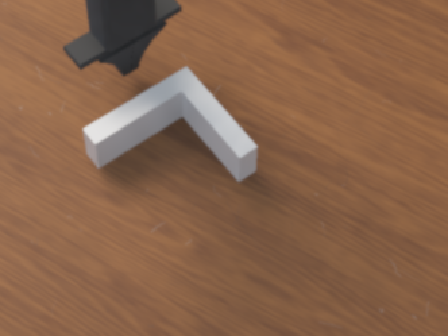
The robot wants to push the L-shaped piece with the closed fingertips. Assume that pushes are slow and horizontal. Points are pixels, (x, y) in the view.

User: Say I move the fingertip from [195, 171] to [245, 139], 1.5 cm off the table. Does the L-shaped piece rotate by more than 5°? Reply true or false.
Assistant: true
